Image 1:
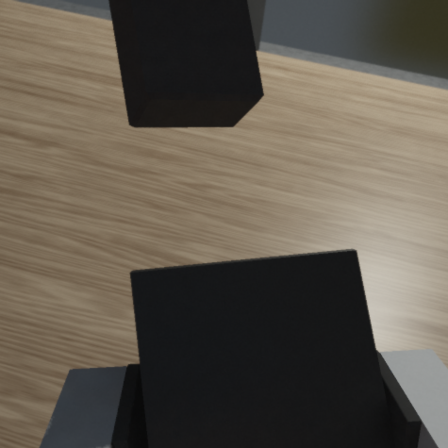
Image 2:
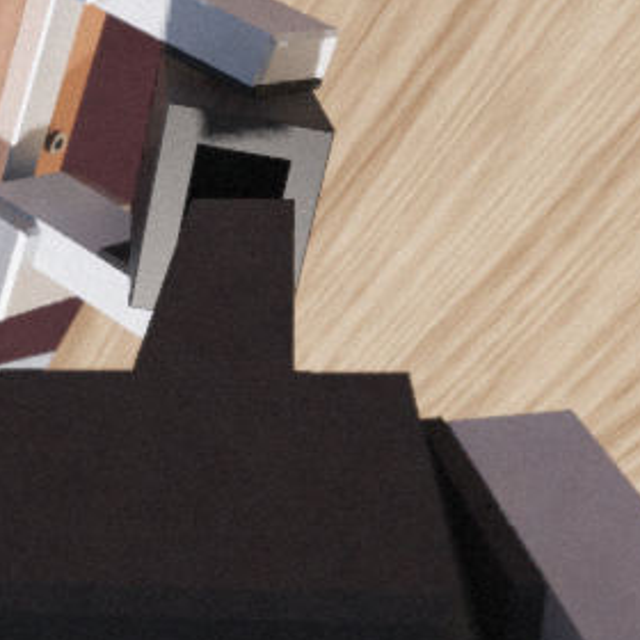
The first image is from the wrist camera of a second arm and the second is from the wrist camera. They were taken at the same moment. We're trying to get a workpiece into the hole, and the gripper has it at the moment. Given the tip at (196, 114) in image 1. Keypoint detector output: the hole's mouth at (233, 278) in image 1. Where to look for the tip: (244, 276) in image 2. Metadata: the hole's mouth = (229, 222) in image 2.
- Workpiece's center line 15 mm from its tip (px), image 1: (181, 31)
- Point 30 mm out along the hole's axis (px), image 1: (208, 110)
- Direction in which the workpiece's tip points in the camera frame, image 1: [0.17, 0.98, -0.06]
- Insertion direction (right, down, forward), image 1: [0.15, 0.97, -0.19]
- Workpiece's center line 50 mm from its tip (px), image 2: (221, 437)
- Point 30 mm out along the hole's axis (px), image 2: (244, 296)
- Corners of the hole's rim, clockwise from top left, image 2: (196, 142), (292, 159), (260, 297), (168, 281)
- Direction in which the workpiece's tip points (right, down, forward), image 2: [0.10, -0.30, 0.95]
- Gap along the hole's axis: 29.0 mm
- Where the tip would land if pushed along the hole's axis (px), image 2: (229, 206)
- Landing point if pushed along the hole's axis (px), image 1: (219, 279)
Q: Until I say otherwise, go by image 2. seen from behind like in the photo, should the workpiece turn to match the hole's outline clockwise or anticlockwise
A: clockwise
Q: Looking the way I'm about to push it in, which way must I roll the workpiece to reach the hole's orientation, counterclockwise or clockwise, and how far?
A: Clockwise, 12°.
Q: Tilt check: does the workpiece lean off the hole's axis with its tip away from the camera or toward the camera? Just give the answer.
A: Away
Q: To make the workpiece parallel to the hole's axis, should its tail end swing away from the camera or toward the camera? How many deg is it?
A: Away, 5°
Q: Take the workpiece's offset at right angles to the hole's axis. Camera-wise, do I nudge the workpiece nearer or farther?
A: farther
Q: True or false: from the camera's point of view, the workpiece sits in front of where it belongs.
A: True
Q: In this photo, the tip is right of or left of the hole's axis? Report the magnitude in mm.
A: Right, 0.5 mm
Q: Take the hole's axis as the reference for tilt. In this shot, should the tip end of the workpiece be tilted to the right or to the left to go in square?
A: It should be tilted to the left.
